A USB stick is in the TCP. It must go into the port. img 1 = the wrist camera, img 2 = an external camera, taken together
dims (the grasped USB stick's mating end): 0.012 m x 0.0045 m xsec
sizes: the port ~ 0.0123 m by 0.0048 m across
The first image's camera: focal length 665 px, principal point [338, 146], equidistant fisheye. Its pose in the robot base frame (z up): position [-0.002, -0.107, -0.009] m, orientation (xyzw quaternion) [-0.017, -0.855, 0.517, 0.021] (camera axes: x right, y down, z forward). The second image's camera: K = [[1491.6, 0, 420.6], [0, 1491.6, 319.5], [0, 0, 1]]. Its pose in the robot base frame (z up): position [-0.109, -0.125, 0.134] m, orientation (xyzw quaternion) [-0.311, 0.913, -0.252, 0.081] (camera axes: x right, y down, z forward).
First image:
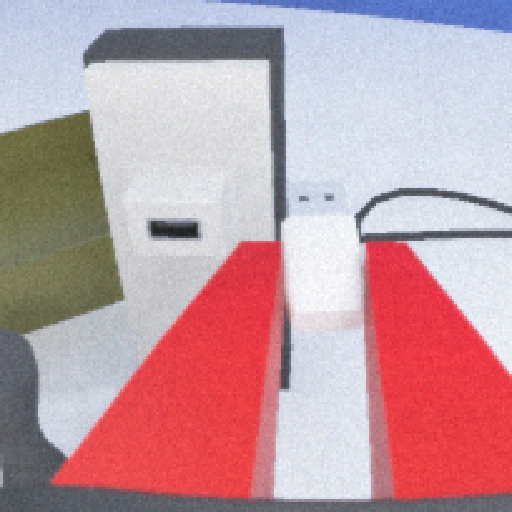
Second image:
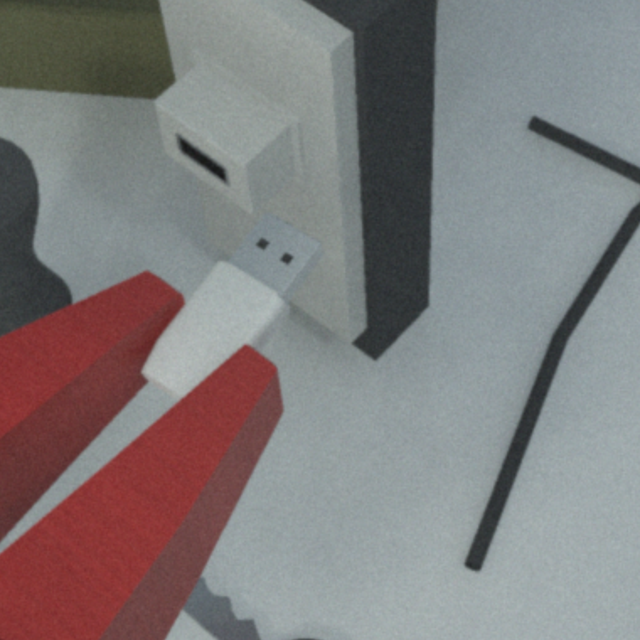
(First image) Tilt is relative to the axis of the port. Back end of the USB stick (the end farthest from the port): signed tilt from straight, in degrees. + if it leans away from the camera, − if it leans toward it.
8.8°
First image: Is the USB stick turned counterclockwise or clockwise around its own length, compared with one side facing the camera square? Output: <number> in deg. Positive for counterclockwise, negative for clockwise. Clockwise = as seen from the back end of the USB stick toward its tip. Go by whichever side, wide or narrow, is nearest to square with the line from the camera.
-4.4
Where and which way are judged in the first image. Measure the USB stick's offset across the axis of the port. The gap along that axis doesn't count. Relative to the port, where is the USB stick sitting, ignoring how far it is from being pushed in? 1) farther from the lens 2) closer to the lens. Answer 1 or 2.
2
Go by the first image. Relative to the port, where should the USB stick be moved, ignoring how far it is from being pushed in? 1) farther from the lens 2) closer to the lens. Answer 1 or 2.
1
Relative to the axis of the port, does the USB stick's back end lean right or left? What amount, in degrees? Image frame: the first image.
right, 6.8 degrees
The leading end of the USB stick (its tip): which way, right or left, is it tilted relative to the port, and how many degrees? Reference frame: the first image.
Left, 6.8°
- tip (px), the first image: [314, 187]
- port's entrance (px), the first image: [174, 229]
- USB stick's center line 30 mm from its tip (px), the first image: [325, 296]
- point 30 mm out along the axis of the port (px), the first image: [147, 311]
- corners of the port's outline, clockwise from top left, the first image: [148, 220], [197, 222], [199, 238], [151, 237]
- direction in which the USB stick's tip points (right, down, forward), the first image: [-0.09, -0.61, 0.79]
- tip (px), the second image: [296, 231]
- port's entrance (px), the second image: [202, 159]
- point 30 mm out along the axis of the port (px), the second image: [91, 258]
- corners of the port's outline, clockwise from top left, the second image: [178, 136], [224, 168], [227, 183], [181, 151]
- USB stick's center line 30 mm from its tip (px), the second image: [192, 367]
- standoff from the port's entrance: 9.3 mm
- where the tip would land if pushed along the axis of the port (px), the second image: [331, 198]
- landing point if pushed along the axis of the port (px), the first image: [315, 166]
